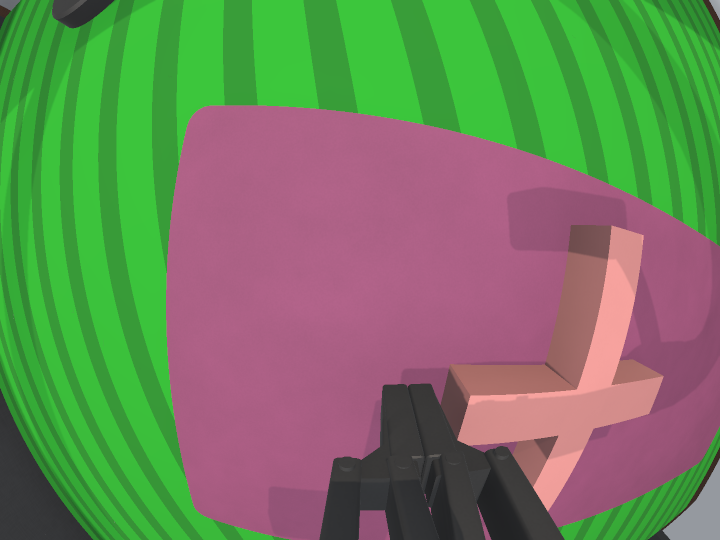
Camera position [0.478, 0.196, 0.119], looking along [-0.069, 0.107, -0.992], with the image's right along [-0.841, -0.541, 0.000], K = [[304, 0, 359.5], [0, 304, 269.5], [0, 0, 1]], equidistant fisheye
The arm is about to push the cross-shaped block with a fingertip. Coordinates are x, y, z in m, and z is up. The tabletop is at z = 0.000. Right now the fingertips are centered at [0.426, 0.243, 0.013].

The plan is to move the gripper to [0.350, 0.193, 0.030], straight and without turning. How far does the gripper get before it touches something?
About 0.006 m

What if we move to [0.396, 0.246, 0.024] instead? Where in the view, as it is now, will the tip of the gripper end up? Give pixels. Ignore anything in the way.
[461, 448]

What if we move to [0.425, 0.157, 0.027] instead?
[547, 225]
